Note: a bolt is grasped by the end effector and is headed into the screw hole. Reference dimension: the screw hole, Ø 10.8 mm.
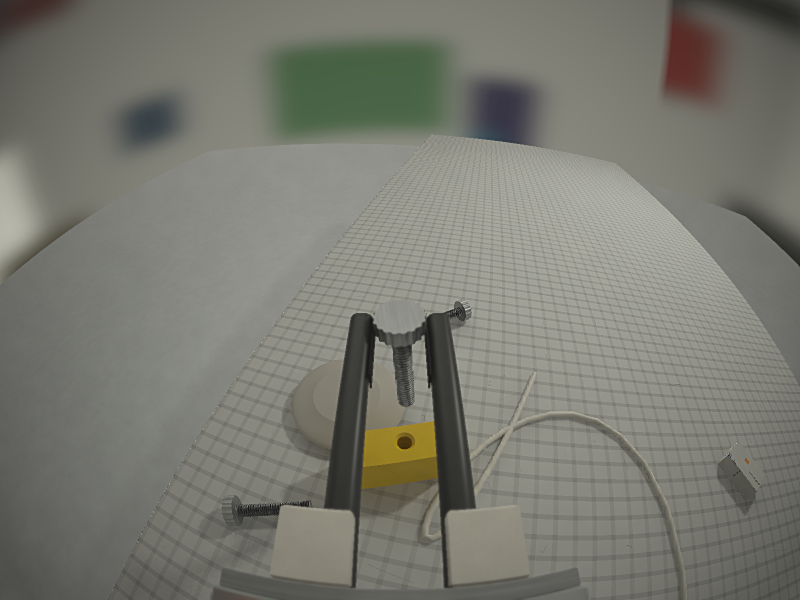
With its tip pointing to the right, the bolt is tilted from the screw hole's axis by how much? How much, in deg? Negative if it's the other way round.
3.5
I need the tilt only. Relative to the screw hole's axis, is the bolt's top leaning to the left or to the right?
left
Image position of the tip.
[406, 400]
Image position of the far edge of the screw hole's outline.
[404, 434]
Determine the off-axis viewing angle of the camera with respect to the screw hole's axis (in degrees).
28.6°
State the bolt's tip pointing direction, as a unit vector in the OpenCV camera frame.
[0.06, 0.79, 0.62]
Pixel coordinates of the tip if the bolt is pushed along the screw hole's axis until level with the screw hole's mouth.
[405, 442]
